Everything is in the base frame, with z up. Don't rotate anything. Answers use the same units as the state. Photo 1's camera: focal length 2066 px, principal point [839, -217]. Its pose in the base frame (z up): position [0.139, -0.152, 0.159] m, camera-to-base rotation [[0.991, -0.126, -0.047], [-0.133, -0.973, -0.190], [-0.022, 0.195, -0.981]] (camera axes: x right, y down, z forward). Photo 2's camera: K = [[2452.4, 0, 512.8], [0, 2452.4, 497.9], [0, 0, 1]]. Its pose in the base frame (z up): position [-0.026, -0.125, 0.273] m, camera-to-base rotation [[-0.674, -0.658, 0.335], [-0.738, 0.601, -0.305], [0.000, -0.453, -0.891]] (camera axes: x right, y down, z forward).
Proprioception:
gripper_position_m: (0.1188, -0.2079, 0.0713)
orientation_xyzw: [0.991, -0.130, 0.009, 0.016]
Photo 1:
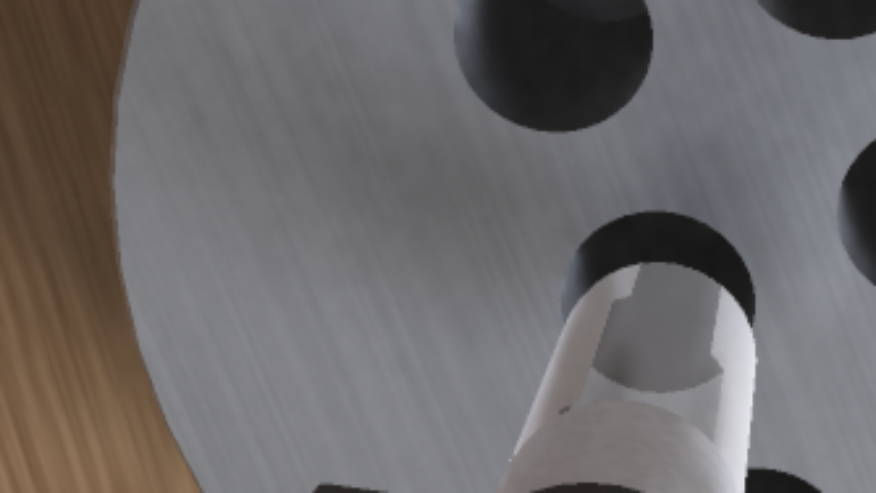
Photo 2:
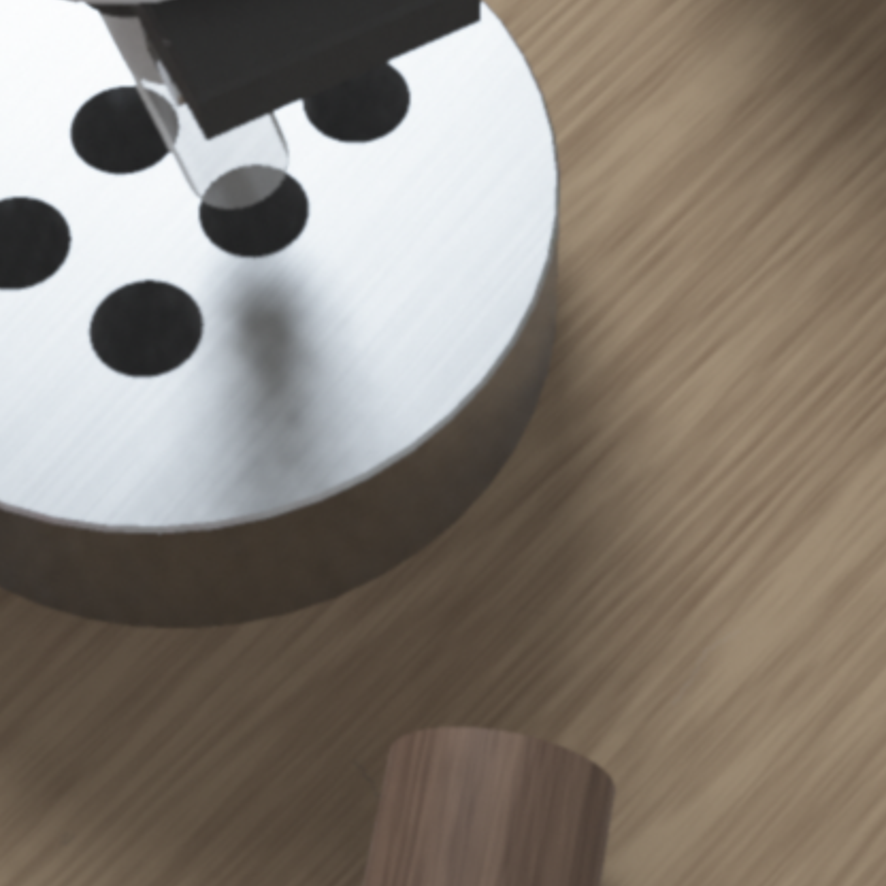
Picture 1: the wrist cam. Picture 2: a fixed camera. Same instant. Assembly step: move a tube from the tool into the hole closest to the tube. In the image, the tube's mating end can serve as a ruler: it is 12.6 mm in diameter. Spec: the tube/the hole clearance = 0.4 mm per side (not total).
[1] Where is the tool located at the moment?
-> (0.1188, -0.2079, 0.0713)
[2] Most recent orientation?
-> [0.991, -0.130, 0.009, 0.016]
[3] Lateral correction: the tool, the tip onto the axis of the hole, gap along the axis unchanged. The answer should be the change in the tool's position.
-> (-0.0011, -0.0004, 0.0000)
